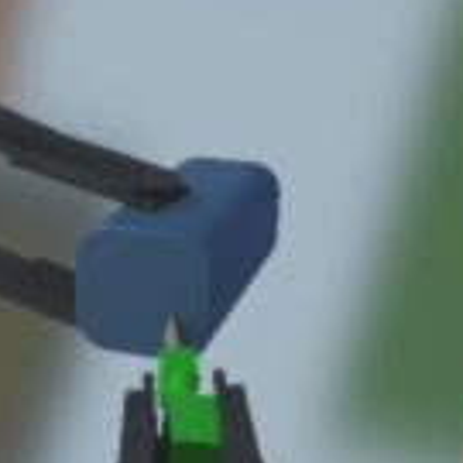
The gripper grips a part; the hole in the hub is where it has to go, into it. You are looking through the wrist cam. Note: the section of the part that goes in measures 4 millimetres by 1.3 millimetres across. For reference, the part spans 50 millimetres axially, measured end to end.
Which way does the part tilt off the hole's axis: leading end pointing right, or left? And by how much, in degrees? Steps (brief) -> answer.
Leading end at (170, 328)
30 mm back along its center line: (182, 408)
If it were straight, that would be at (111, 400)
The difference has a component of 67.0 px right
At about 6.3 px/mm, that's 67.0 / 6.3 = 10.6 mm
Its tail end leans asin(10.6 / 30) = 21° that way, so its leading end points left
Final answer: left, 21°
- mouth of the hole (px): (175, 331)
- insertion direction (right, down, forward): [0.36, -0.31, 0.88]
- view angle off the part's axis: 24°
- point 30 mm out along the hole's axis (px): (118, 403)
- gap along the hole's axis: 0.4 mm
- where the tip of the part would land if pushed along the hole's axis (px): (171, 327)
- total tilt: 21°
